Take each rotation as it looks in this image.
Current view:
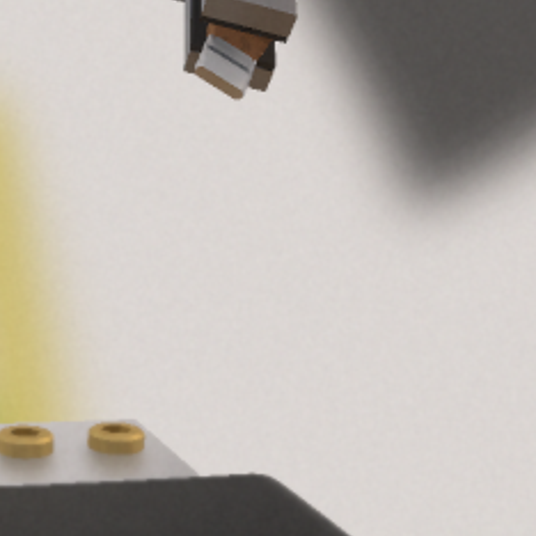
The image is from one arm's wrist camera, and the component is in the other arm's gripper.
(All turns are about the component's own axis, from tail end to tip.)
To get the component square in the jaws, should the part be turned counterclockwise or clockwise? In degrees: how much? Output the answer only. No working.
Counterclockwise, 11 deg
